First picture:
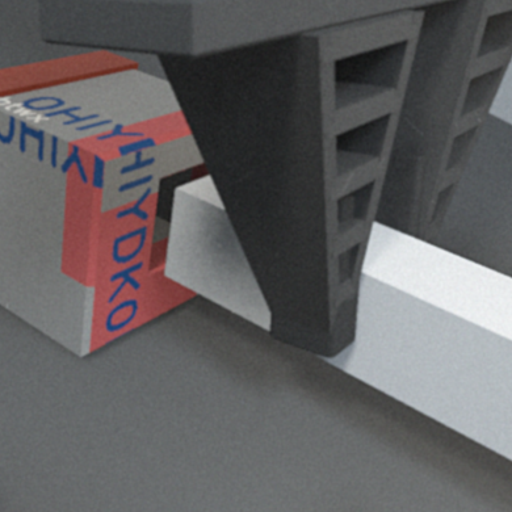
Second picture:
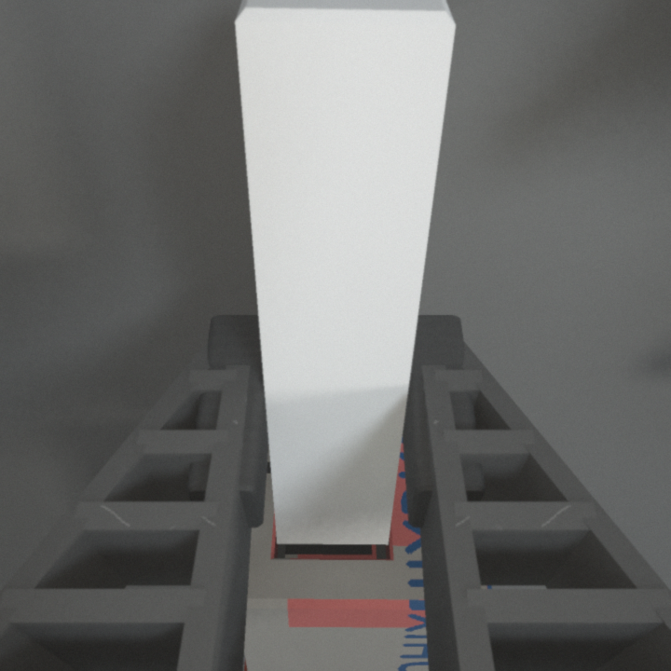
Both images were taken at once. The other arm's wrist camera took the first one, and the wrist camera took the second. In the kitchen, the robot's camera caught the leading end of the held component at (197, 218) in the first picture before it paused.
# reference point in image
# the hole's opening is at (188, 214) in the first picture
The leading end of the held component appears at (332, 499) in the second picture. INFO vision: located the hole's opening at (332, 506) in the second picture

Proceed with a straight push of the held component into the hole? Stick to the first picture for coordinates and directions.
Yes. It's lined up and straight, so push it straight in.

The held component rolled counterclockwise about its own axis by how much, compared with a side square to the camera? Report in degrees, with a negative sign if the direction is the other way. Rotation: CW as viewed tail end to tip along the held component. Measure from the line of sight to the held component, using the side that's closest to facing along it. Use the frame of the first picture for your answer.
30

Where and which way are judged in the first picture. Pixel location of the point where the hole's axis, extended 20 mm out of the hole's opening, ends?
(262, 249)

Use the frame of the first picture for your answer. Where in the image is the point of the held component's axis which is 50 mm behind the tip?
(405, 315)

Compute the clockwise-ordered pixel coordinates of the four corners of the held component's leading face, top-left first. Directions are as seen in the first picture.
(175, 189), (229, 168), (217, 243), (165, 268)

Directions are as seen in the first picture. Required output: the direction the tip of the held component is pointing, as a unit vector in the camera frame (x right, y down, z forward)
[-0.75, -0.39, 0.54]

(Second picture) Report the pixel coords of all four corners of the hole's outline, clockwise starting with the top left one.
(280, 461), (384, 462), (390, 557), (273, 556)

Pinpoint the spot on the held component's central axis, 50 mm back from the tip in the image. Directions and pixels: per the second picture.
(337, 306)

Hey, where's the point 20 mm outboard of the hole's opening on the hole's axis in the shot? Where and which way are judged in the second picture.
(333, 444)

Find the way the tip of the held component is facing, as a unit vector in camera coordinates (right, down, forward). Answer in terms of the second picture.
[-0.02, 0.74, 0.67]

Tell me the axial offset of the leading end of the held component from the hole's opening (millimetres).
2.7 mm

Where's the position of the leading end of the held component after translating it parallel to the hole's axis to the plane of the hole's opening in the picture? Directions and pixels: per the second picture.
(332, 507)

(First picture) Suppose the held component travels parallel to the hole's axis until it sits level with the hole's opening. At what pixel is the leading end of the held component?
(188, 213)

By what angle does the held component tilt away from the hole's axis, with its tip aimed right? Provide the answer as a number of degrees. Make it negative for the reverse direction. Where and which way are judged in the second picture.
0
